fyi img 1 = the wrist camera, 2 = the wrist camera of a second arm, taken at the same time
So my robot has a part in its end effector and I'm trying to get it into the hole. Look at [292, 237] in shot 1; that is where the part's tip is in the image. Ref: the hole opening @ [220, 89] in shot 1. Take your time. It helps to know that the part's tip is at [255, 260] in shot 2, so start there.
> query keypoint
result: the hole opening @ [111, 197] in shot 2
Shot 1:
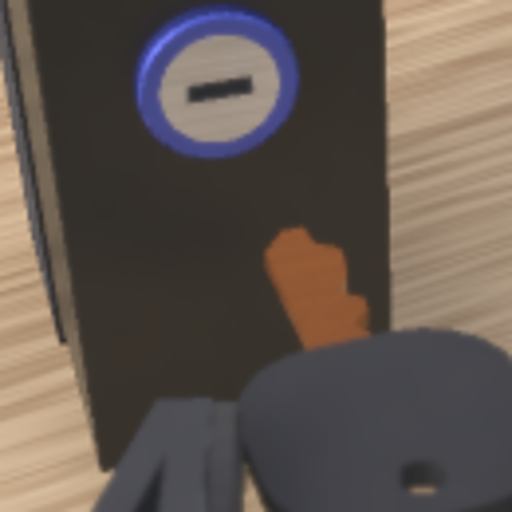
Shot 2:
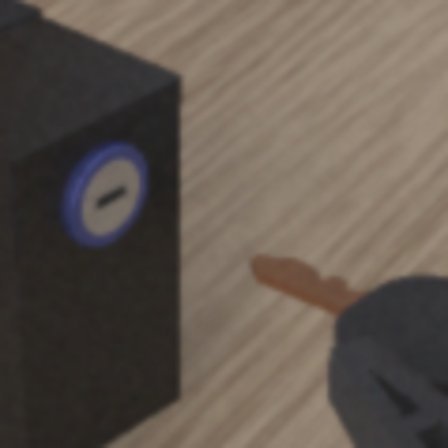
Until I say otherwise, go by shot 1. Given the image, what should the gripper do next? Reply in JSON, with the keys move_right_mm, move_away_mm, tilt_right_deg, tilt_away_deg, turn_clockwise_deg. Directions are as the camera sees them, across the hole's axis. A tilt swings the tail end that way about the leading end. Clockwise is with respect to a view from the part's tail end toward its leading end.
{"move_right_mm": -0.9, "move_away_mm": 0.5, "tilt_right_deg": -2, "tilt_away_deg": 2, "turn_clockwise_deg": 1}
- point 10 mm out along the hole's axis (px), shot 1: [240, 138]
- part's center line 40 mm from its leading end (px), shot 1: [425, 496]
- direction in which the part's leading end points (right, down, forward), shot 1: [-0.30, -0.59, 0.75]
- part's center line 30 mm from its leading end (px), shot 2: [421, 330]
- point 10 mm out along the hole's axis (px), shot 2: [156, 219]
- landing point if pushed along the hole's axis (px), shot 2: [114, 191]
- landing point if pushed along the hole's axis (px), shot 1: [226, 82]
